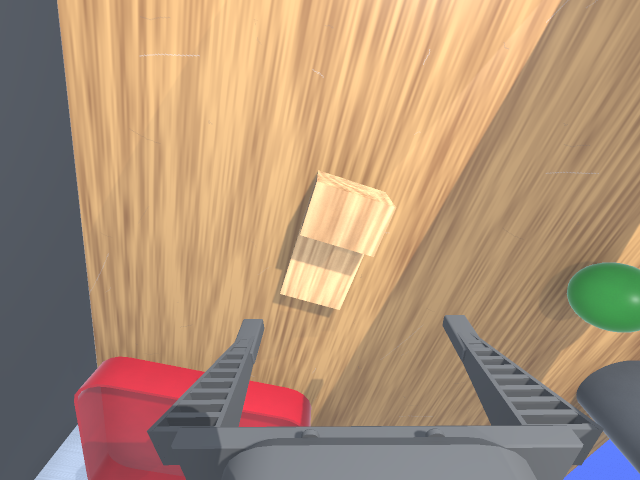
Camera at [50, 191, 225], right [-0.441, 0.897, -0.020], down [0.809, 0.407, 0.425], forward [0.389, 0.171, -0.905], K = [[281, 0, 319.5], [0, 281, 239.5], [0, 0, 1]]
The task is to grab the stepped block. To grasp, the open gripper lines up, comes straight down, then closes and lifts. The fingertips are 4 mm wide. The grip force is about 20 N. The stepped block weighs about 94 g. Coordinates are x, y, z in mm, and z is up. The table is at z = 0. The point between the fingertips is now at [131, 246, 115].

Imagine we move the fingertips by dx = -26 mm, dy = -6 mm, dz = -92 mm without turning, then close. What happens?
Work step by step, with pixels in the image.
Open fingertips: [293, 213] and [412, 209]
Their height above the table: 23 mm
Way in: clear.
The fingers overlap it by 16 mm from their tips.
Width at the pads: 63 mm
Once gripped, the pads press on it about 20° from head-on.
Weight: about 94 g
Center of mass: [334, 236], 25 mm horizontally from the middle of where it's gripped
The pads can hold that.
Answer: It's held firmly, and lifts cleanly.
